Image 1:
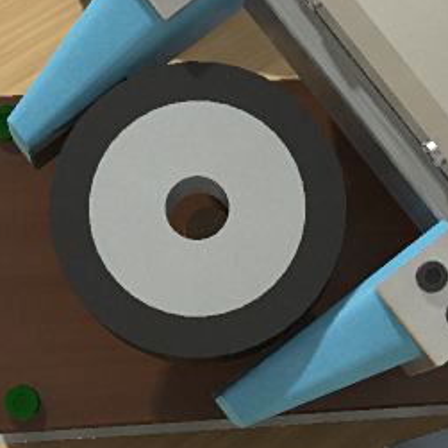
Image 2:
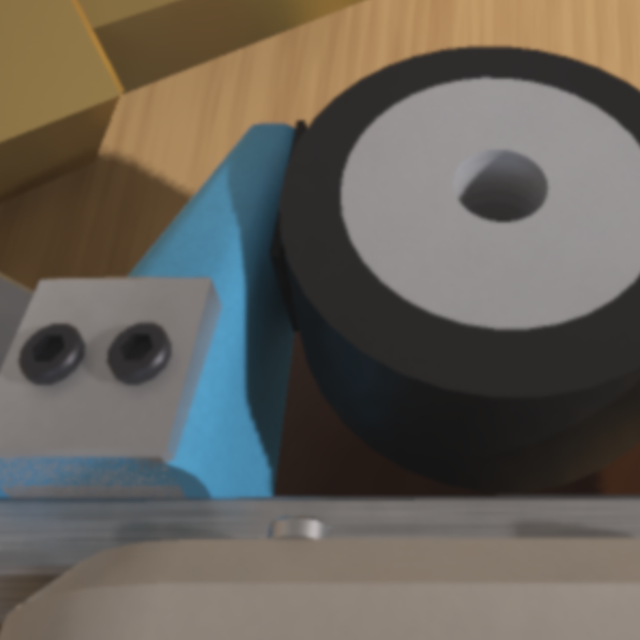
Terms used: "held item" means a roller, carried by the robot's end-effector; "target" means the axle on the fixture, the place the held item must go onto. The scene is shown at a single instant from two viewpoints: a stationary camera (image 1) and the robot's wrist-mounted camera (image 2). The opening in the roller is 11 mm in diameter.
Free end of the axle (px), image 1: [208, 229]
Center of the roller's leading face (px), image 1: [200, 223]
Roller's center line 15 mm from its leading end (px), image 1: [198, 212]
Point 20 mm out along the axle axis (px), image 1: [211, 217]
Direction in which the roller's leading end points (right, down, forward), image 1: [0.02, 0.14, 0.99]
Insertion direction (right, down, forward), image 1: [-0.03, 0.12, 0.99]
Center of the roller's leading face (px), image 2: [492, 290]
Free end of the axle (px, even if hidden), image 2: [479, 299]
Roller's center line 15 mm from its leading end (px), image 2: [498, 217]
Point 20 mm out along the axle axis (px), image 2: [478, 205]
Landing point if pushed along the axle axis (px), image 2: [492, 296]
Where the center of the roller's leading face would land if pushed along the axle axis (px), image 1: [200, 224]
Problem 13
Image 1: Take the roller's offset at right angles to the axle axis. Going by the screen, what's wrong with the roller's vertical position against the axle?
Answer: It's high
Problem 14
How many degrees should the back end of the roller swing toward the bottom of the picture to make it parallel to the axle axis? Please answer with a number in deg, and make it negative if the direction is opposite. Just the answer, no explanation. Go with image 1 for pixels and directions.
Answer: 1
